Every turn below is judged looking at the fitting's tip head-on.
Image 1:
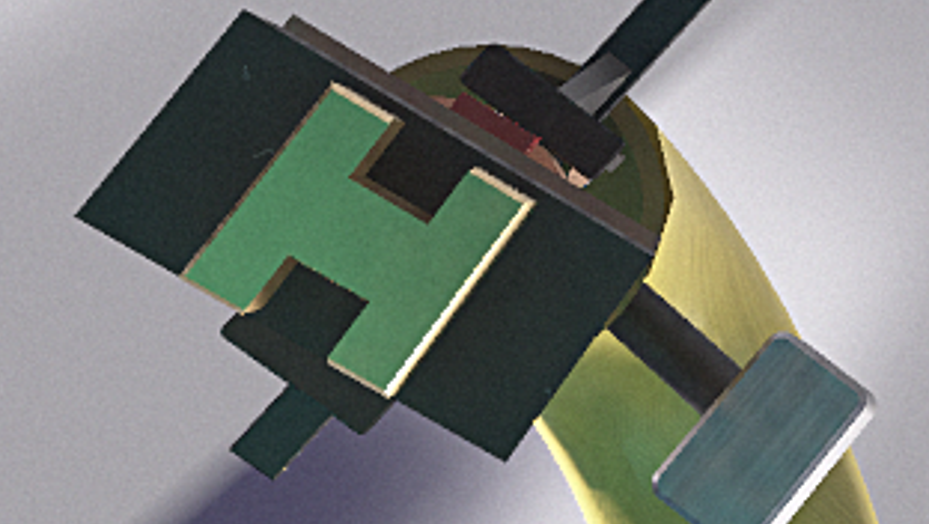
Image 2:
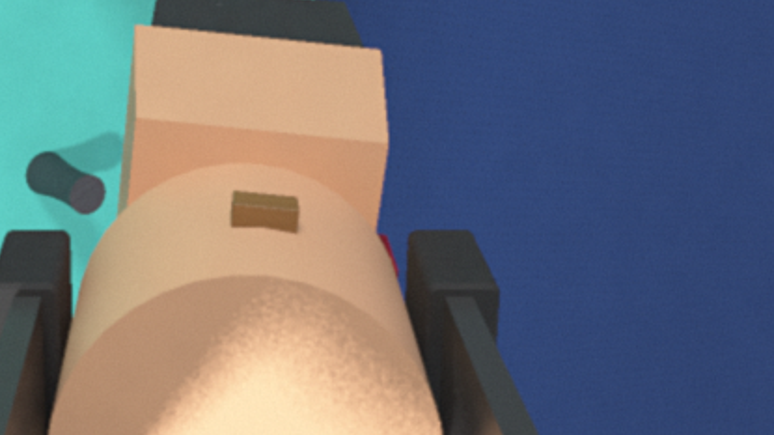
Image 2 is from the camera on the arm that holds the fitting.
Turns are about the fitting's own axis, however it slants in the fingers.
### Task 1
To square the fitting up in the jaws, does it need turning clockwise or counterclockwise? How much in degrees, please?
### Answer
6° clockwise
